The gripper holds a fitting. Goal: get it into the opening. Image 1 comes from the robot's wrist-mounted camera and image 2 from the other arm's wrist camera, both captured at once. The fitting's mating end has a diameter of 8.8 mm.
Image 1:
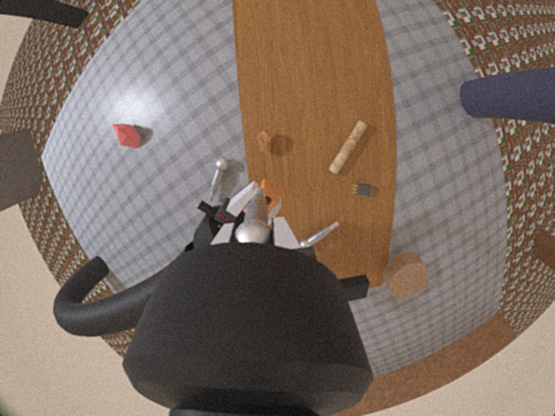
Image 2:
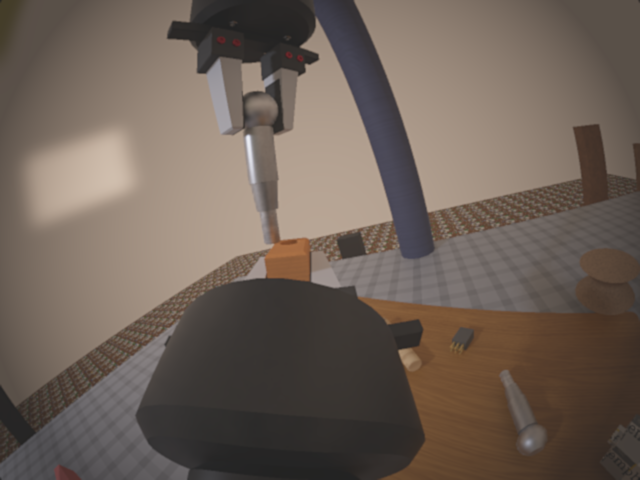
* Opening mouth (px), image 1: [266, 201]
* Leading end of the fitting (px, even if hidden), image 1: [259, 191]
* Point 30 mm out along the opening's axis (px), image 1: [266, 218]
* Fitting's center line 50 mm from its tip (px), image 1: [256, 222]
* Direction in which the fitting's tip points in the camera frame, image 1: [-0.03, -0.45, 0.89]
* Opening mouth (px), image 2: [290, 242]
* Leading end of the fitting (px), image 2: [272, 242]
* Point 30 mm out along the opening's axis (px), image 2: [282, 182]
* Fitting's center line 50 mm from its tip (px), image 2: [259, 146]
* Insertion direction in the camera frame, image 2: [0.10, 0.97, 0.22]
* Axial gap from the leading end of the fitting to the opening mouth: 0.2 mm
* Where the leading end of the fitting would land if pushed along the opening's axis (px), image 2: [272, 242]
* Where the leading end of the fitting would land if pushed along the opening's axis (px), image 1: [259, 191]
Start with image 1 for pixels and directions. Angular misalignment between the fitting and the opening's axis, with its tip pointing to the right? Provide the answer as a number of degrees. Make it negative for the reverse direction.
1
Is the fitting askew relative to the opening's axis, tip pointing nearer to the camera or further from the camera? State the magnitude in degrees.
Nearer, 1°
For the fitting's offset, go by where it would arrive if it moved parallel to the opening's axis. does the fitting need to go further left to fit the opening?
no
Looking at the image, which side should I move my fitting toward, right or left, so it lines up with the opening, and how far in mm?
Right, 5.8 mm
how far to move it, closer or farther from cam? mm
farther, 8.6 mm
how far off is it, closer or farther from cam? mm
closer, 8.6 mm
